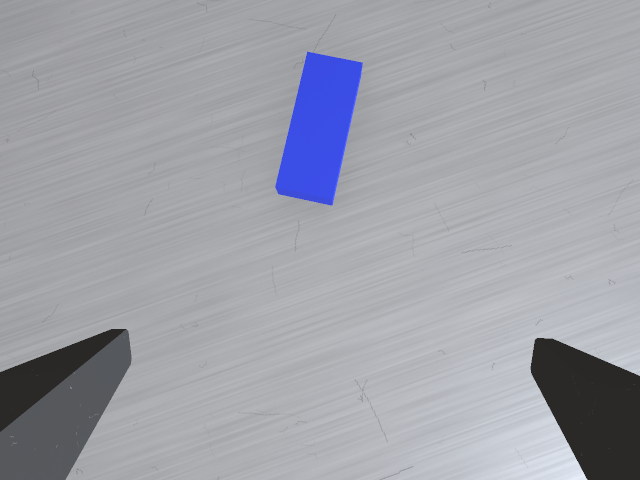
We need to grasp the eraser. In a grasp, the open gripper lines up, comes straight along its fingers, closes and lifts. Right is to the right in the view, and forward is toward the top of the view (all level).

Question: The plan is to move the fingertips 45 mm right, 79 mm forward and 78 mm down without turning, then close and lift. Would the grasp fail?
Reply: Yes
